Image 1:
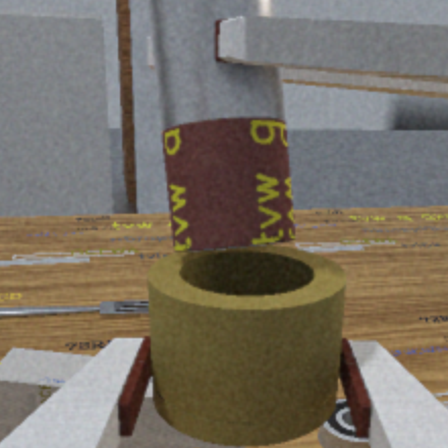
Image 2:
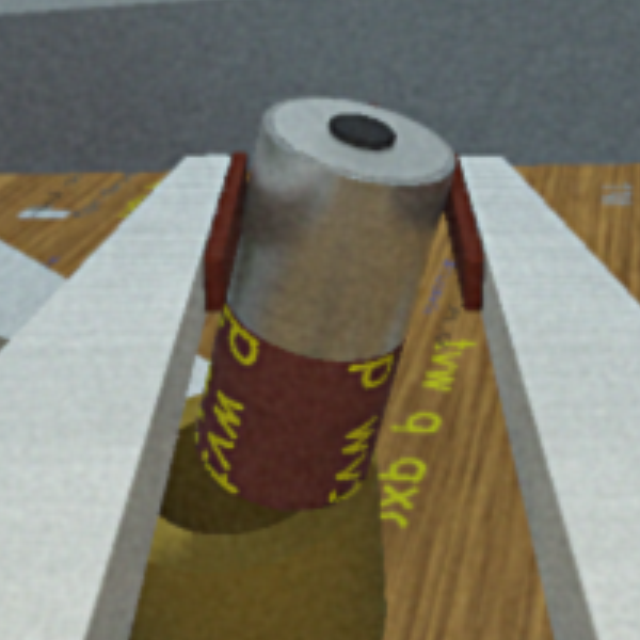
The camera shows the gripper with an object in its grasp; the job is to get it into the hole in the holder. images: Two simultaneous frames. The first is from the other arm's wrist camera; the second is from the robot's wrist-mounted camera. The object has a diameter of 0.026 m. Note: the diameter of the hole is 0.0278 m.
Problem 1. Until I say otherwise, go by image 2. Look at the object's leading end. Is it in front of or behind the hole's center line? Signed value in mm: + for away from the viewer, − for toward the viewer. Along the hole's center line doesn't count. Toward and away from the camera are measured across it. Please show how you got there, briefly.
Image 2: tip at [283, 444], hole at [240, 464]
Image 1: tip at [235, 246], hole at [247, 271]
Let g be the gap along the axis, d the offset away from image 2's camera, and s the offset to the right in image 2
s ≈ 6.4 mm
In image 2 it looks 1.6 mm out along the axis: 0.79 g + 0.62 d - 0.02 s = 1.6
In image 1 it looks 5.3 mm out along the axis: 0.94 g - 0.21 d + 0.26 s = 5.3
Solving: g = 3.5 mm, d = -1.7 mm
=> -1.7
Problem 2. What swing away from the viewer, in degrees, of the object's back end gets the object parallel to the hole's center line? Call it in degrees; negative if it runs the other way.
+5
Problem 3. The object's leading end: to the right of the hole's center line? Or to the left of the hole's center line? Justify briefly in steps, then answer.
Tip at [283, 444], hole at [240, 464]
Gap along the axis ≈ 3.5 mm
Pushed straight in, it lands at [284, 464]
Its miss has a component of 43.8 px to the right
Scale that way ≈ 6.89 px/mm
Offset = 43.8 / 6.89 = 6.4 mm
=> Right
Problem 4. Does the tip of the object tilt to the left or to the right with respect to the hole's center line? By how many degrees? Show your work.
Tip at [283, 444]
50 mm back along its center line: [361, 135]
If it were straight, that would be at [253, 122]
The difference has a component of 103.7 px to the right
At about 7.63 px/mm, that's 103.7 / 7.63 = 13.6 mm
Its back end leans asin(13.6 / 50) = 16° that way, so its tip points to the left
=> Left, 16°
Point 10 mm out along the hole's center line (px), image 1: [248, 224]
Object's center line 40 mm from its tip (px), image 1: [216, 52]
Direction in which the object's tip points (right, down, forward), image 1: [0.09, 0.99, 0.11]
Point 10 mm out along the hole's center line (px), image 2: [234, 406]
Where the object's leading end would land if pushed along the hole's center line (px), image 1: [235, 262]
